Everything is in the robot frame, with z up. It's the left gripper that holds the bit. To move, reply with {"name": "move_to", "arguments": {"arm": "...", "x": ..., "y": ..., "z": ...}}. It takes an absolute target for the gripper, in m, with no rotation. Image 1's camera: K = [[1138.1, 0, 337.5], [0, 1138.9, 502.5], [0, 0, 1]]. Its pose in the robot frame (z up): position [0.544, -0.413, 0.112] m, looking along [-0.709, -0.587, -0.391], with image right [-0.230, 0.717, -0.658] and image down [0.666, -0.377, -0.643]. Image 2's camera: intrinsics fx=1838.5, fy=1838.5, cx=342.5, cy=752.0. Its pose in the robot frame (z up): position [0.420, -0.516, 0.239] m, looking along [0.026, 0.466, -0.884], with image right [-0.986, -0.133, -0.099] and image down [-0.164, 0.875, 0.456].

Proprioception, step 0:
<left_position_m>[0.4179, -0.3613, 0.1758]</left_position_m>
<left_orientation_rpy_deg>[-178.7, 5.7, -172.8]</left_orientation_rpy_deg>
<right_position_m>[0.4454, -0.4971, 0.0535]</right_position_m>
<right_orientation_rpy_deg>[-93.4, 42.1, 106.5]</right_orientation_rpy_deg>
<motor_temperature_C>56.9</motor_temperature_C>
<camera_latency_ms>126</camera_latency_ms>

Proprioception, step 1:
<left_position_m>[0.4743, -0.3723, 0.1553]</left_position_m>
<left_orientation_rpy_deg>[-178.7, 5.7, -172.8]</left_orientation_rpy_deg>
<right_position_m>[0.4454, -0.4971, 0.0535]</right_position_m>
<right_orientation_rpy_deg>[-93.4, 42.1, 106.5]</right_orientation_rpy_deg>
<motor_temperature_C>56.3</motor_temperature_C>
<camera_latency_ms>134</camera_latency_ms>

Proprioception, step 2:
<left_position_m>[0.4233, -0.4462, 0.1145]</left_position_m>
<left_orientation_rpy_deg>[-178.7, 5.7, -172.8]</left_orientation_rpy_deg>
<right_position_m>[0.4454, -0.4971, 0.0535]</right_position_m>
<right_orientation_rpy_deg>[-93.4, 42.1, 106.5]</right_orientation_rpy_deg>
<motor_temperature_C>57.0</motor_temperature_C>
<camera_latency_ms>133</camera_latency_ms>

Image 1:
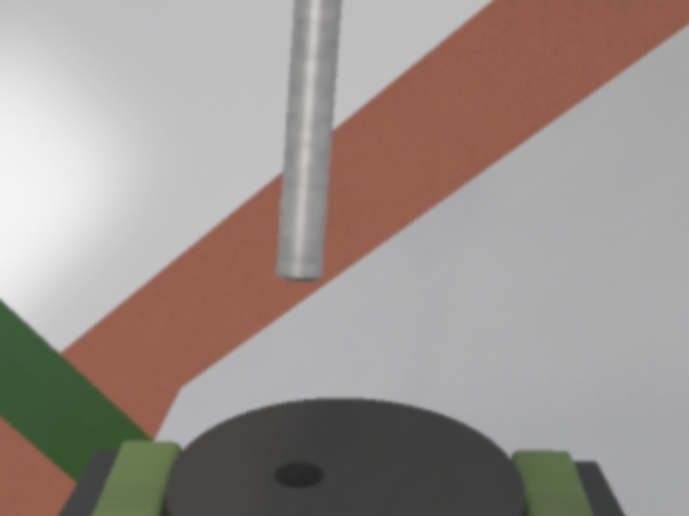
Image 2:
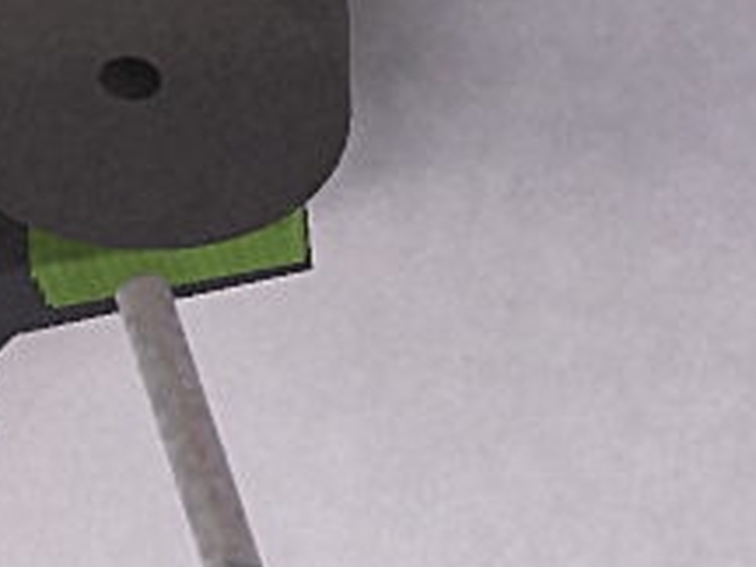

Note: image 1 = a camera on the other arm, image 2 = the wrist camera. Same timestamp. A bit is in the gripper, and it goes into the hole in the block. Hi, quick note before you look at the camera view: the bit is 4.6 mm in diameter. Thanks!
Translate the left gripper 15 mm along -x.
{"name": "move_to", "arguments": {"arm": "left", "x": 0.4083, "y": -0.4462, "z": 0.1145}}
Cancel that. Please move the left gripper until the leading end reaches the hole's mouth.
{"name": "move_to", "arguments": {"arm": "left", "x": 0.4288, "y": -0.4602, "z": 0.0978}}
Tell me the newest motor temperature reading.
57.0 C
